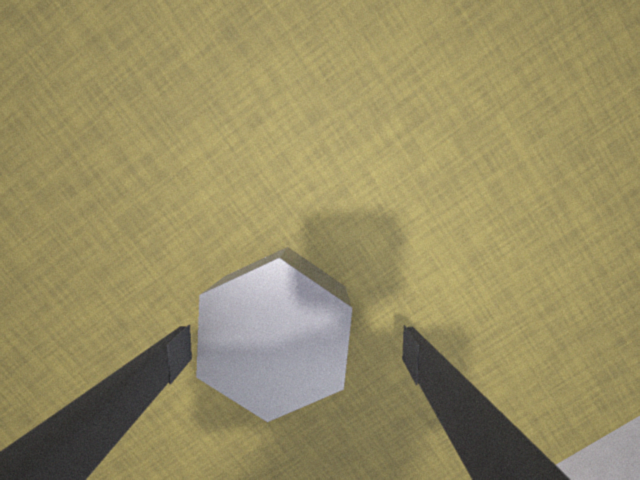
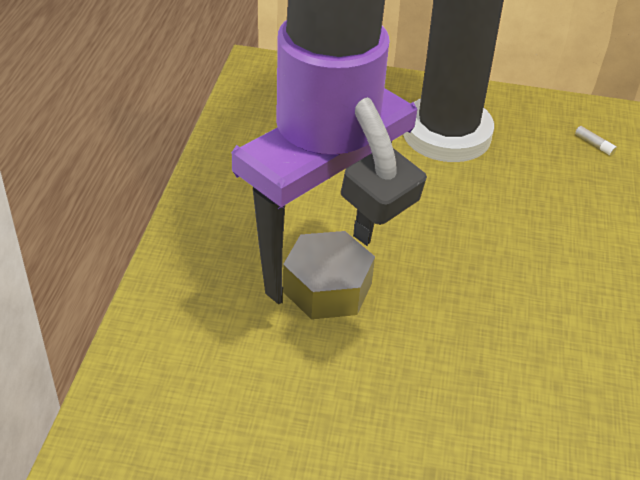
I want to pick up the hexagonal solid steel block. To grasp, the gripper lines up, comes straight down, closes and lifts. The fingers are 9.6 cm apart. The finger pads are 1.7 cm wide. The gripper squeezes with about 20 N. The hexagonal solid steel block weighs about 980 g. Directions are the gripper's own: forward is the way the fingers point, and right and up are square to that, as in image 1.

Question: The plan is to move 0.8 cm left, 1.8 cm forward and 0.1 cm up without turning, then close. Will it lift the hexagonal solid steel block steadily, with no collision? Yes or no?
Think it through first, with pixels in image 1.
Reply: Open fingertips: (191, 321) and (376, 322)
Their height above the table: 1.1 cm
Way in: clear.
The fingers overlap it by 2.2 cm from their tips.
Width at the pads: 6.7 cm
Once gripped, the pads press on it about 5° from head-on.
Weight: about 980 g
Center of mass: (278, 327), 0.0 cm horizontally from the middle of where it's gripped
The pads can hold that.
Answer: Yes
